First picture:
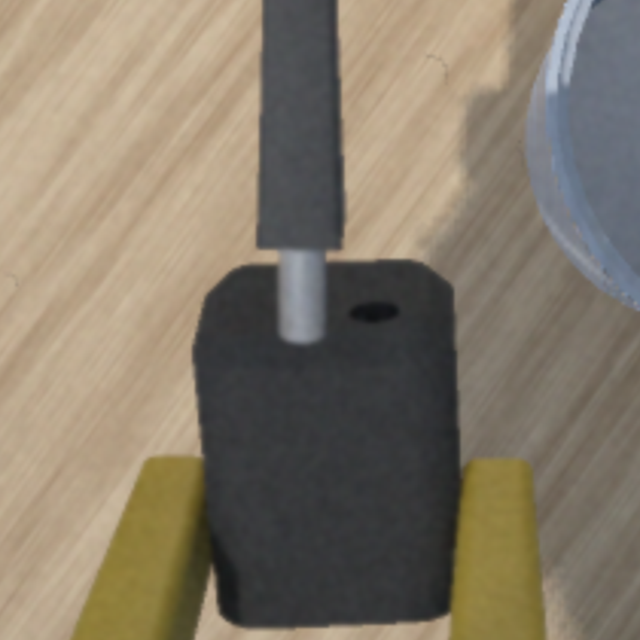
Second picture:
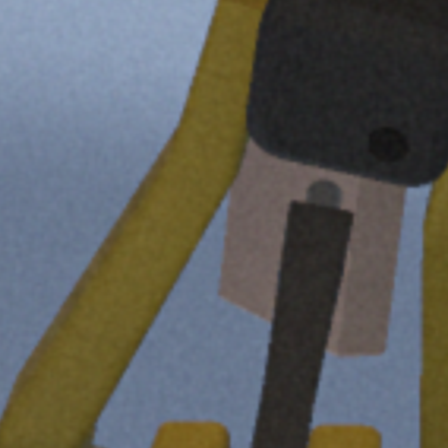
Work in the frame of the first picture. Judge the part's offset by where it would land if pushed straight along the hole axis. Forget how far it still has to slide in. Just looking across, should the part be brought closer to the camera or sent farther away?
farther away
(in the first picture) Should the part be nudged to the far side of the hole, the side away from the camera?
Yes
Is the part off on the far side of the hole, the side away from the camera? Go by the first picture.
No
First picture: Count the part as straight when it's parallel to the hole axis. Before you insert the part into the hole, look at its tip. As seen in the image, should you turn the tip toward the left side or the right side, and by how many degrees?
The right side, 3.5 degrees
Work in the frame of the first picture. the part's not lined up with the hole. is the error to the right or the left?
to the left
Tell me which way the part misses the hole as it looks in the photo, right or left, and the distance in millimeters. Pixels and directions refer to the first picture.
Left, 5.5 millimeters
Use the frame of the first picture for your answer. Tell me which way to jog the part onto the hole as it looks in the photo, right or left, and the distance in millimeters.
Right, 5.5 millimeters
